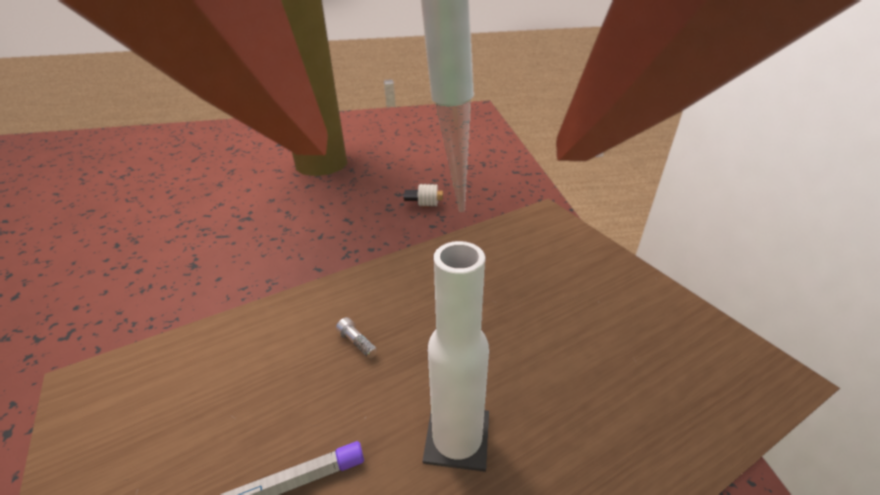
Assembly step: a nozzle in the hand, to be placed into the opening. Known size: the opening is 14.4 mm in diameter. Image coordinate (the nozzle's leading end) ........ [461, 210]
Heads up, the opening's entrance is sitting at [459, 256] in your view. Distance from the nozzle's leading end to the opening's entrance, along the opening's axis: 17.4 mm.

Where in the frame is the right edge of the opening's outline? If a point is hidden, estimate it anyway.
[479, 256]

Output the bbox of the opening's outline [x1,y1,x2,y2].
[439, 244, 479, 268]

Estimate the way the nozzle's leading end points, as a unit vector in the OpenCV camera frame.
[0.10, 0.79, 0.61]

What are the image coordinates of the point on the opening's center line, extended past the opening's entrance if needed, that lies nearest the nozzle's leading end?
[459, 215]

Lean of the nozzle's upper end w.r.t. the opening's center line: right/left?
left

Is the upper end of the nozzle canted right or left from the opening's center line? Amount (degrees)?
5° left

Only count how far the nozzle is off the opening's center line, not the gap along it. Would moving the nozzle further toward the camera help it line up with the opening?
Yes

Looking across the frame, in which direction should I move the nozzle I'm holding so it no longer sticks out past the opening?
To the left.

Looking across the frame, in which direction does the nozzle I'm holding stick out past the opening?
To the right.
